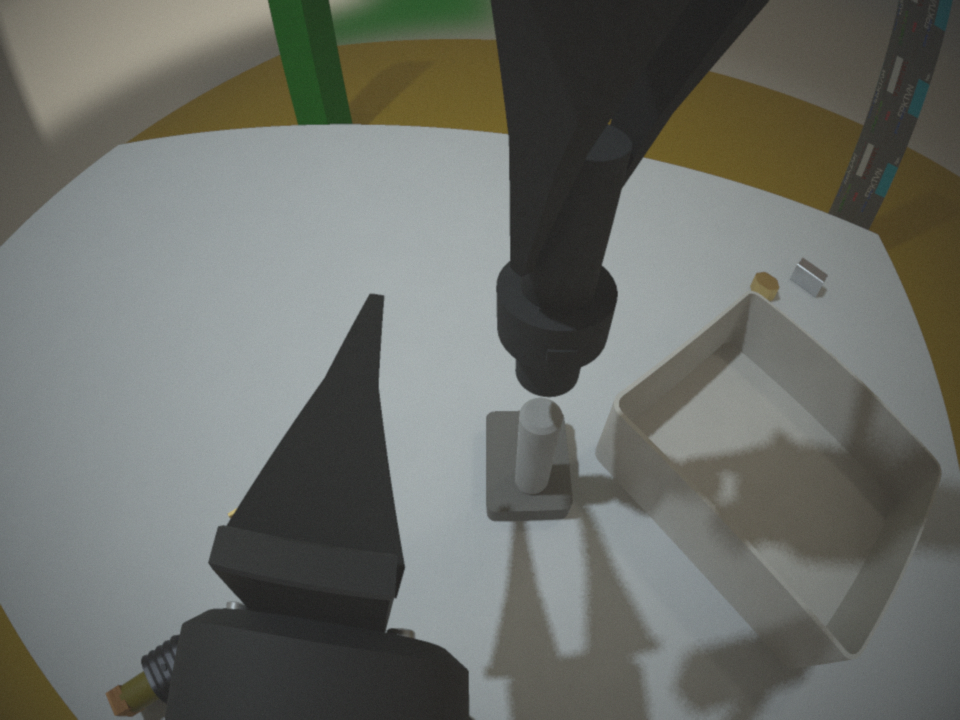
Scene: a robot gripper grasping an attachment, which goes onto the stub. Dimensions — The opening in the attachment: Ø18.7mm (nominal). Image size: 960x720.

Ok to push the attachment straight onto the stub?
Yes. It's lined up and straight, so slide it straight on.
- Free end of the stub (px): (541,413)
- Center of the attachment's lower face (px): (547,370)
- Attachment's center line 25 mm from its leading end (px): (553,321)
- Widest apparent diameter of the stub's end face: 34 px
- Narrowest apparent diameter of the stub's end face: 29 px
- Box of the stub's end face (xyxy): [524, 399, 558, 427]
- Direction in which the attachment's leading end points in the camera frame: [0.05, 0.62, 0.78]
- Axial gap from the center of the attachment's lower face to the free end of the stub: 27.8 mm
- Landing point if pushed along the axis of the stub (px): (541,413)
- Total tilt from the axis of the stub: 0°
